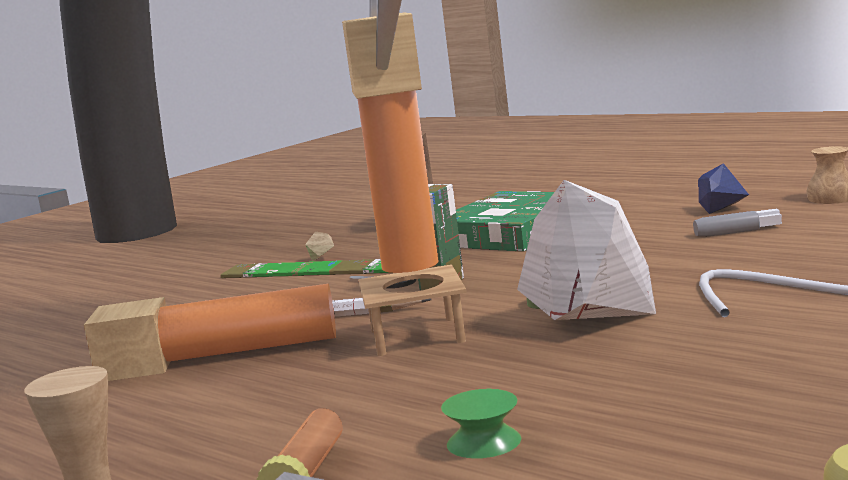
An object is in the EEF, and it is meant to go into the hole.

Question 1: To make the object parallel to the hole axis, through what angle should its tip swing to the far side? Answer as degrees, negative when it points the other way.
0
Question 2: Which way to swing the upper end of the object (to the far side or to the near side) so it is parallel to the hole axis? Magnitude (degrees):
0°
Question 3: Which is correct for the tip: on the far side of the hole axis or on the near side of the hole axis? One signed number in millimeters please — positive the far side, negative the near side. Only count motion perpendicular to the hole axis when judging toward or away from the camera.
-1.3
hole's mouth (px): (413, 283)
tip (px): (410, 264)
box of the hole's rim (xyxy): [382, 274, 443, 292]
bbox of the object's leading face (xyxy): [381, 256, 438, 272]
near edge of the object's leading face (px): (411, 271)
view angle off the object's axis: 75°
